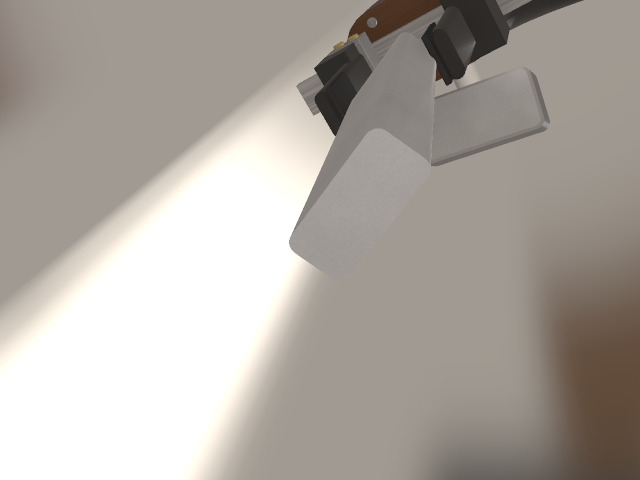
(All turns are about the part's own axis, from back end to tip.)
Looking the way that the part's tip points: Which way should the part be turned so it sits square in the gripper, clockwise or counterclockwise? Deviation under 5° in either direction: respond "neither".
Counterclockwise

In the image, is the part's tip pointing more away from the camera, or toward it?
Toward

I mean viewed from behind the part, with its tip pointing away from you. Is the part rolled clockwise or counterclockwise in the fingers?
Clockwise
